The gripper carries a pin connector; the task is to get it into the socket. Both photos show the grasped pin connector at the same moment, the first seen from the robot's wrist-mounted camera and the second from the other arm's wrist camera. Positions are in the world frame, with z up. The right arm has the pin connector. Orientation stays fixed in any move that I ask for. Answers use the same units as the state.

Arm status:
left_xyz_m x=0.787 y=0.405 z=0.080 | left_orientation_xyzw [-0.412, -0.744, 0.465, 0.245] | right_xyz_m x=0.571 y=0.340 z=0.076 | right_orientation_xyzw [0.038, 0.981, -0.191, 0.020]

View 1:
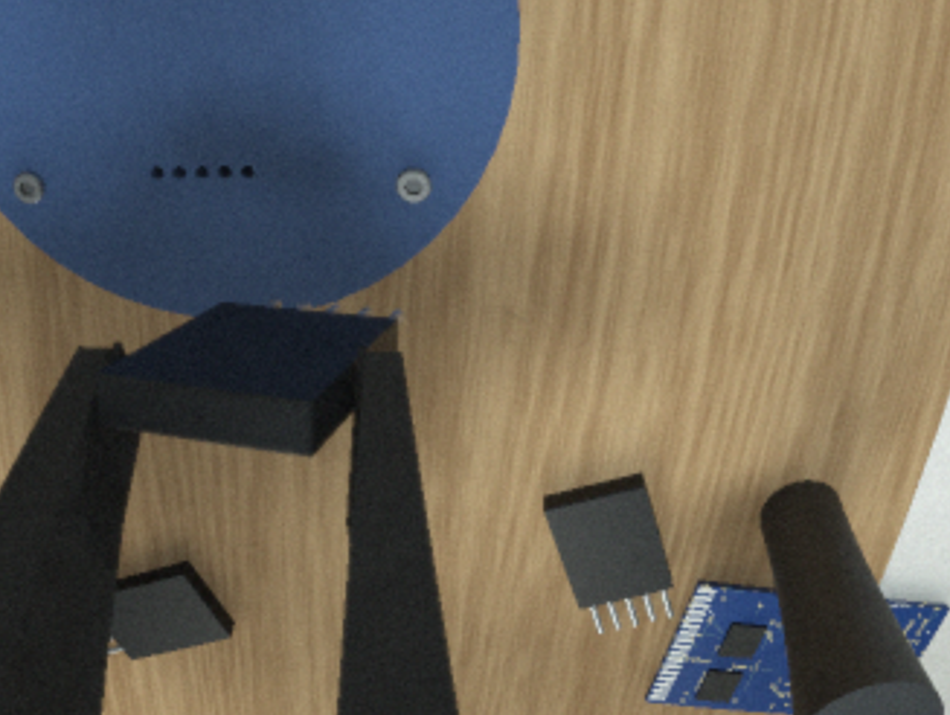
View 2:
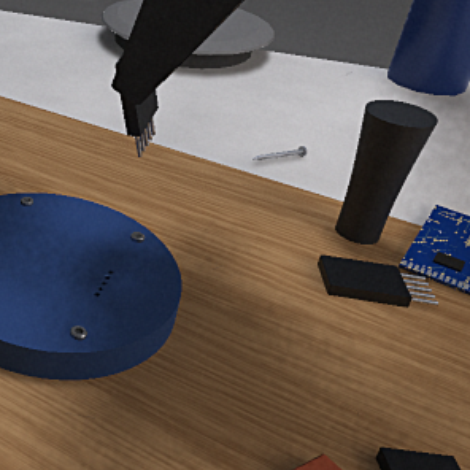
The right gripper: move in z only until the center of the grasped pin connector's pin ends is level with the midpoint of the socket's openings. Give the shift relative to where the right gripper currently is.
x=0.000 y=0.000 z=-0.041

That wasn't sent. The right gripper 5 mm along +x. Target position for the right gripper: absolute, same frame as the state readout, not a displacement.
x=0.576 y=0.340 z=0.076
